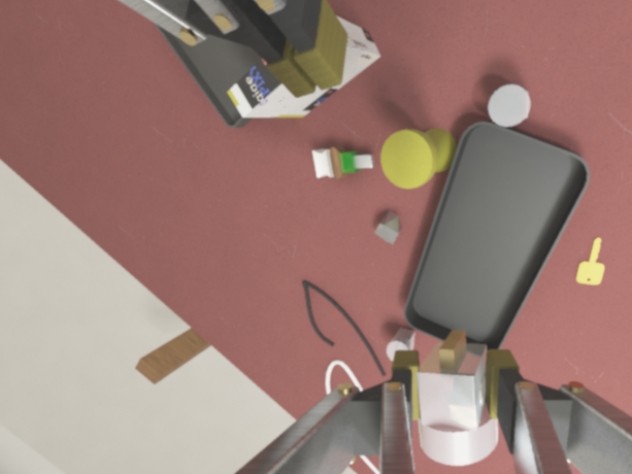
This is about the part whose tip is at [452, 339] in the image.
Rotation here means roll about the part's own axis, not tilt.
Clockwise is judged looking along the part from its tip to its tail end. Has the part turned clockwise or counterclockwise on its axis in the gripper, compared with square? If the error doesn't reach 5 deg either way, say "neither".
Clockwise
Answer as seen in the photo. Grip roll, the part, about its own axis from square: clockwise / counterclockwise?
Clockwise
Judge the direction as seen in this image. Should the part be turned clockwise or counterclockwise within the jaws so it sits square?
Counterclockwise
